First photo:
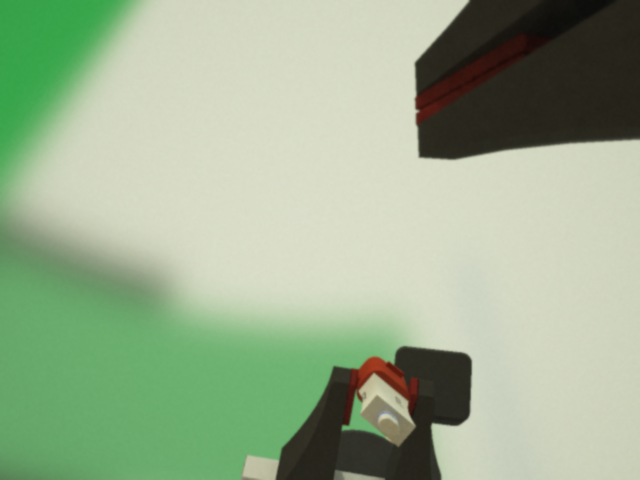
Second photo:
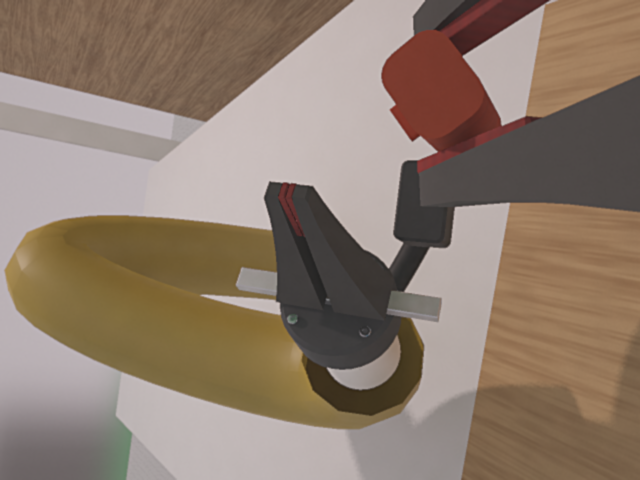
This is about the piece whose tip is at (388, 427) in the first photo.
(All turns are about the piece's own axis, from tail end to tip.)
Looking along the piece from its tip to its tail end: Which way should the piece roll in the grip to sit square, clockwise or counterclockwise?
Counterclockwise
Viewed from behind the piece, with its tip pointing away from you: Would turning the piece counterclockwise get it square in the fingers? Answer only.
No
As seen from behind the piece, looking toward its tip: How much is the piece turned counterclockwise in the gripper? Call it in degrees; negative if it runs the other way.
32
